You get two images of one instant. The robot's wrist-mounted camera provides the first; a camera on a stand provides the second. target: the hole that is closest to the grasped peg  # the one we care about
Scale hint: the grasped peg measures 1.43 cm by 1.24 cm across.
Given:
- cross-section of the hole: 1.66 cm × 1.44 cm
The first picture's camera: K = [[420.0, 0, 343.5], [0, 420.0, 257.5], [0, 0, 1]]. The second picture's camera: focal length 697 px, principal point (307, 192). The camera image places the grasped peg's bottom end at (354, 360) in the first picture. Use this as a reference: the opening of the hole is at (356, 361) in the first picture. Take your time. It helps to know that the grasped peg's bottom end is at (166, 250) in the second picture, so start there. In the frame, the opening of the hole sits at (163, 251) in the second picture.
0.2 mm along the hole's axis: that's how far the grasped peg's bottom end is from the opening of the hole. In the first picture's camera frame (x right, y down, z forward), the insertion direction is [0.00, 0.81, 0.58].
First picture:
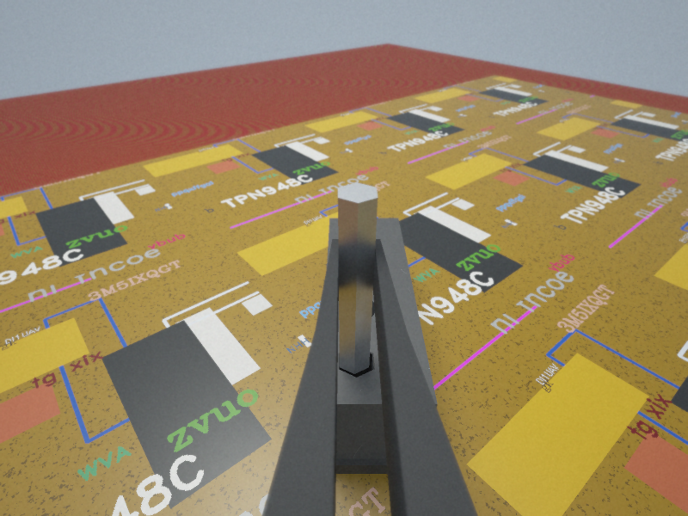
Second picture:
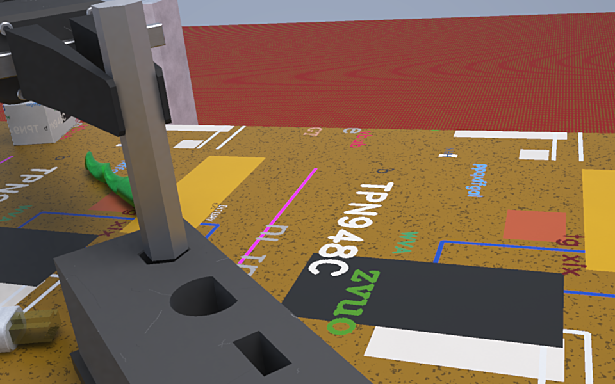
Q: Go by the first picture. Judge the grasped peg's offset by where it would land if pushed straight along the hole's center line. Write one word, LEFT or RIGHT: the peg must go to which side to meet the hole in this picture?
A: RIGHT
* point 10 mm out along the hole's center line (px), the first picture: (356, 344)
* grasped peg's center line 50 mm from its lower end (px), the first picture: (356, 265)
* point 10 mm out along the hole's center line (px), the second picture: (158, 224)
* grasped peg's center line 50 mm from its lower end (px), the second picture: (136, 102)
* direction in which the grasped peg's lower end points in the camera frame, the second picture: [0.09, 0.91, 0.41]
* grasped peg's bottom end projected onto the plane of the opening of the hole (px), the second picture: (166, 250)
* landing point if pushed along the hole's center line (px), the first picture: (354, 360)
